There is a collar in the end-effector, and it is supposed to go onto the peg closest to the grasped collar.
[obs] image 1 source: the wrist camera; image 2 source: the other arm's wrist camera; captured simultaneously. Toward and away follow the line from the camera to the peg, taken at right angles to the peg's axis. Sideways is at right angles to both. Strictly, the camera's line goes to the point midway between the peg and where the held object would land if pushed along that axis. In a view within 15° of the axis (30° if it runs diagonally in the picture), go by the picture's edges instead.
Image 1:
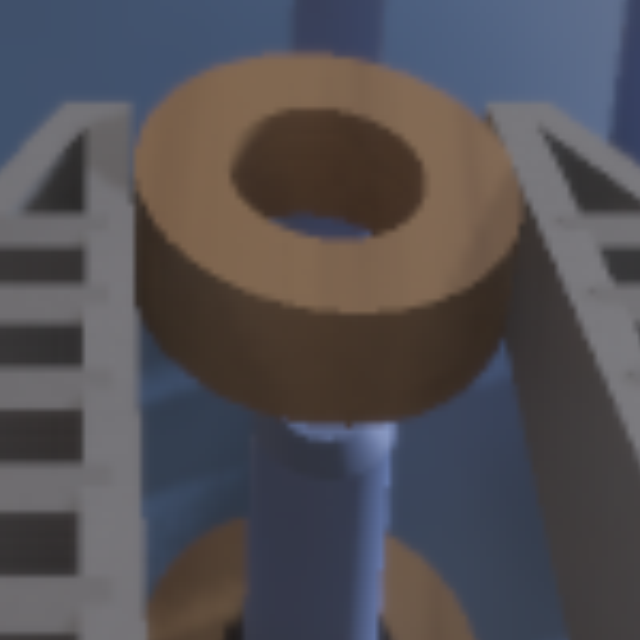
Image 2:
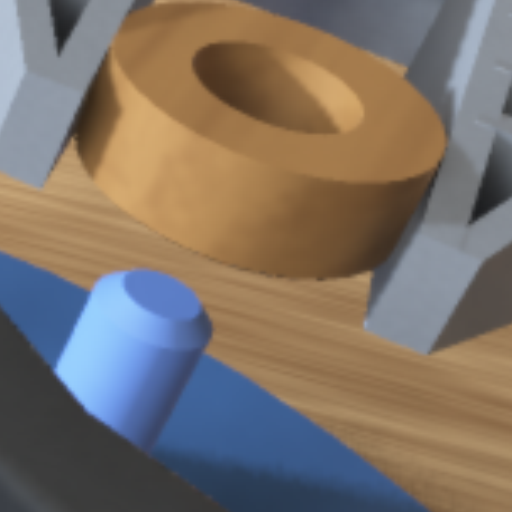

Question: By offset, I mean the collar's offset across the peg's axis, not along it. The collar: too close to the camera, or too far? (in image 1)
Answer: Too close
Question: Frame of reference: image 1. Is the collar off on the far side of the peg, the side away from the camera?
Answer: No
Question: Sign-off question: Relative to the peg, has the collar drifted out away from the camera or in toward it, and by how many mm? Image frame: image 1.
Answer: In toward the camera, 1 mm
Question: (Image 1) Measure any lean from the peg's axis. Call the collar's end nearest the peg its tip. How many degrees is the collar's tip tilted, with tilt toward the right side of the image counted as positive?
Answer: -2°
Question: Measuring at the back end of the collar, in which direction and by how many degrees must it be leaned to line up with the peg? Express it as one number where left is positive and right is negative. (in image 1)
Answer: +2°
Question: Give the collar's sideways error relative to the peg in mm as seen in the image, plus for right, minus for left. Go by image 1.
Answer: -1 mm
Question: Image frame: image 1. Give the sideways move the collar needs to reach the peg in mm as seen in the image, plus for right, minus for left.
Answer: +1 mm
